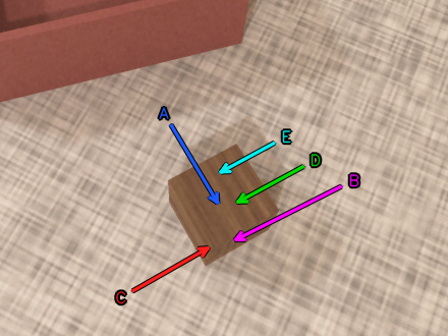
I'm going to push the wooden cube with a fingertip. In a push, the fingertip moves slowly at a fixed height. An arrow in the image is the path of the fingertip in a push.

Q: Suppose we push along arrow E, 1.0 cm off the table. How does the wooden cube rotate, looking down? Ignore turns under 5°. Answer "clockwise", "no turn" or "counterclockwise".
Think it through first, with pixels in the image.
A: The push goes from (273, 143) to (221, 171).
In the image, it goes mostly left.
The center of mass is at (220, 206).
The push's line passes above the center of mass.
Pushing left, above the center of mass, turns it counterclockwise.
Answer: counterclockwise
